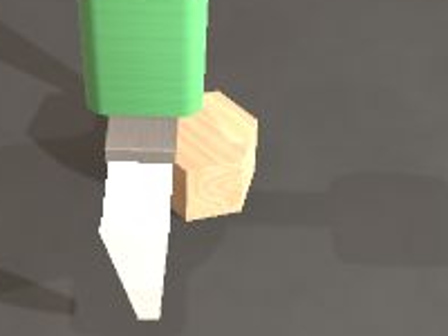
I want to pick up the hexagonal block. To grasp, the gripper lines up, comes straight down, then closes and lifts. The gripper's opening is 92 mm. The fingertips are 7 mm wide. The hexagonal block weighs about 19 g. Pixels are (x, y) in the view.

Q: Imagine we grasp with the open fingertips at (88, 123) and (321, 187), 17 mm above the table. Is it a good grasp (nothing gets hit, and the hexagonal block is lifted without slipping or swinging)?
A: Yes.
